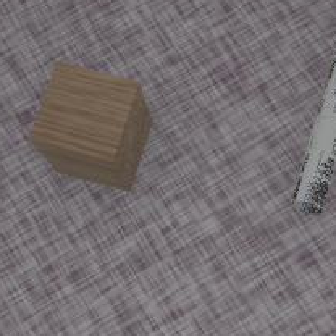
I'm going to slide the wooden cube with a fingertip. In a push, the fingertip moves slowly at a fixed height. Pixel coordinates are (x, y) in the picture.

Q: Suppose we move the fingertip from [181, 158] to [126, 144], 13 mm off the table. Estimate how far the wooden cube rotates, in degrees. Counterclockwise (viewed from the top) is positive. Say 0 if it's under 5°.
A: 0
